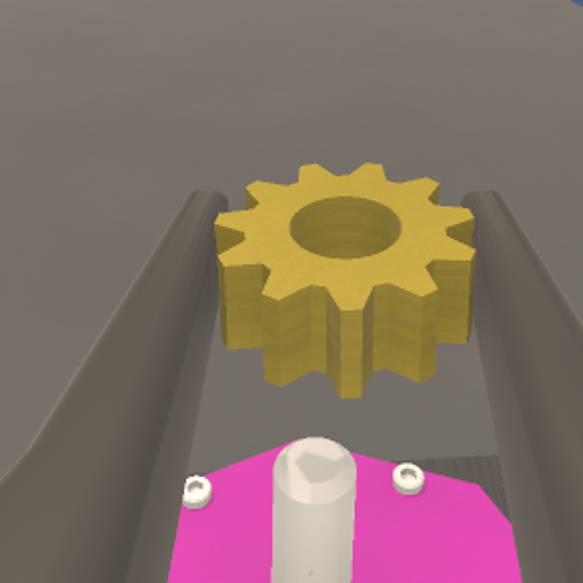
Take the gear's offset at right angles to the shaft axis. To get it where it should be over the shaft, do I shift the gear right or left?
left
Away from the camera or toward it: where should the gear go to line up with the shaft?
Away from it
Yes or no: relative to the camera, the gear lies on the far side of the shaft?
No
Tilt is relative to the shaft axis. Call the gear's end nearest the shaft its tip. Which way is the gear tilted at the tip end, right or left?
Right
